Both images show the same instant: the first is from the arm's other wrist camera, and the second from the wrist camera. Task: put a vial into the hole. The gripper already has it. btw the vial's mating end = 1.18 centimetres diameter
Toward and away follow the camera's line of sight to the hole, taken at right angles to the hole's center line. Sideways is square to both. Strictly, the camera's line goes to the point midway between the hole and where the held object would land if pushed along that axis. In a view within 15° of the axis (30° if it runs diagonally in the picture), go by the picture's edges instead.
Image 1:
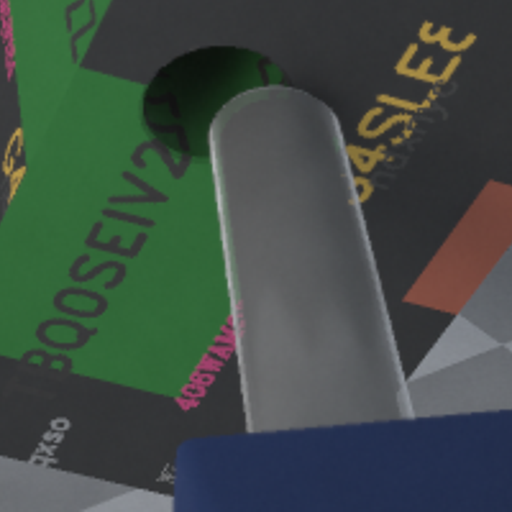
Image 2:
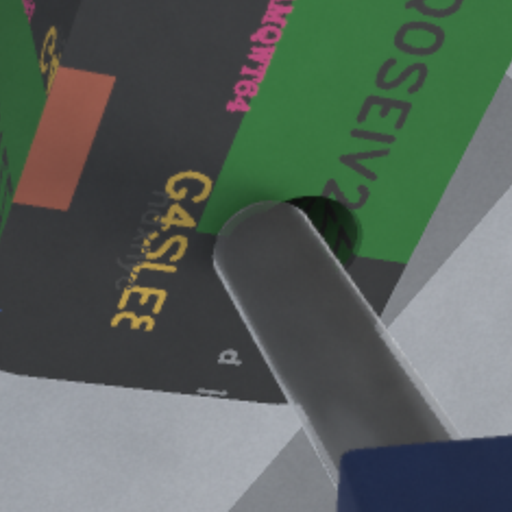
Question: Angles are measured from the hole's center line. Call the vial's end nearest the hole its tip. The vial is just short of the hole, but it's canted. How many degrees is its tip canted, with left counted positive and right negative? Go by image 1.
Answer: -6°
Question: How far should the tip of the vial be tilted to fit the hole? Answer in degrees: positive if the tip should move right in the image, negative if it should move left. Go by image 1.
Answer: -6°
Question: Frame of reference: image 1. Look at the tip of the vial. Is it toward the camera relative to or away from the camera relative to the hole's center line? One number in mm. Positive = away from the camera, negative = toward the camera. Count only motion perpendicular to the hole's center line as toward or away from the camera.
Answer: 4
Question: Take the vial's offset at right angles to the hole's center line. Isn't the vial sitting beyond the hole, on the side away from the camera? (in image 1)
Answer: Yes
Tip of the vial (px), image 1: (272, 129)
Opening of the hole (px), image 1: (216, 106)
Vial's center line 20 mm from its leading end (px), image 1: (306, 303)
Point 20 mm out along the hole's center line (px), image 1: (267, 272)
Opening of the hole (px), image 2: (301, 246)
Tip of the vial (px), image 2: (259, 240)
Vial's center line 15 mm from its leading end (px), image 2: (318, 335)
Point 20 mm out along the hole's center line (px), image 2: (369, 383)
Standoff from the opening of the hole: 1 mm
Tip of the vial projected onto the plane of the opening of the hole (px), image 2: (257, 236)
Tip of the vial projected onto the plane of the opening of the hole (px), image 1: (271, 124)
